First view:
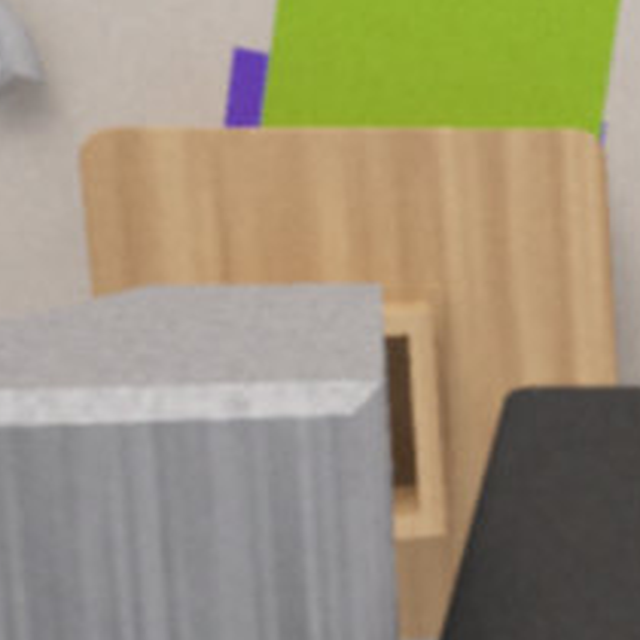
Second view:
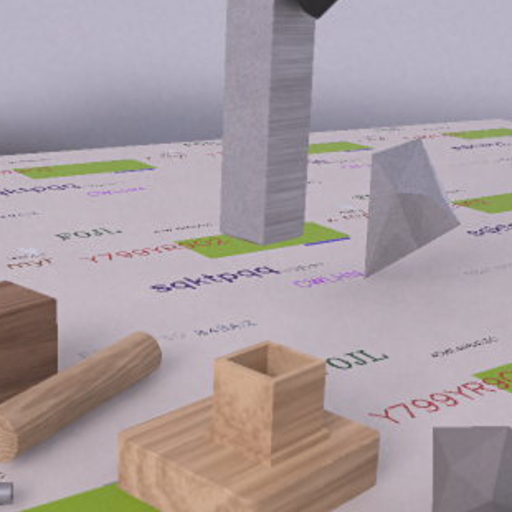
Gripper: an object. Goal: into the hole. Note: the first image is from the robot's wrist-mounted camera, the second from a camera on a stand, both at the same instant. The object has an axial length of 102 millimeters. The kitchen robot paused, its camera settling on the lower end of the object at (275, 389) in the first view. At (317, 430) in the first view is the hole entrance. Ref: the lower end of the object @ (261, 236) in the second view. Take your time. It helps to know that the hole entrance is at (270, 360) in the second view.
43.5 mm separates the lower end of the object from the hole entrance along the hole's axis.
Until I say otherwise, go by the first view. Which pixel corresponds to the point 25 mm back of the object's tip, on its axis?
(255, 420)
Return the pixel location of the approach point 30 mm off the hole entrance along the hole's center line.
(306, 465)
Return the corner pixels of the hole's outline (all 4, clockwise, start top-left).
(208, 340), (409, 334), (421, 514), (224, 528)
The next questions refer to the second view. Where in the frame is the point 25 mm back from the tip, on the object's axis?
(265, 155)
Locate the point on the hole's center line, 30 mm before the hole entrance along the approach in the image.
(274, 271)
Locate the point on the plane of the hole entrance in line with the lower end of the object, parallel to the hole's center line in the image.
(255, 368)
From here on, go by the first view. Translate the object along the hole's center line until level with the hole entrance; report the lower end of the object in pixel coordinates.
(298, 354)
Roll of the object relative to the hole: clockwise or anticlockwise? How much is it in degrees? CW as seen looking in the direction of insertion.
1 deg clockwise
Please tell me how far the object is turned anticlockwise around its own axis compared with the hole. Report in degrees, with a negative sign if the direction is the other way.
-1
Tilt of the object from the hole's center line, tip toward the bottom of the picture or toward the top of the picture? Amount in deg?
0 deg
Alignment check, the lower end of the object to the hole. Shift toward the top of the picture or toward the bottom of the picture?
Down
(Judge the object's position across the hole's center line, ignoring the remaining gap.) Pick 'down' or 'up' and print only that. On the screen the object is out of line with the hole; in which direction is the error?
up
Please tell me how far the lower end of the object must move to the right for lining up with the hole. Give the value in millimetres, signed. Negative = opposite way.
1.5
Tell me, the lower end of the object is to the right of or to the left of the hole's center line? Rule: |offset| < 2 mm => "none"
none
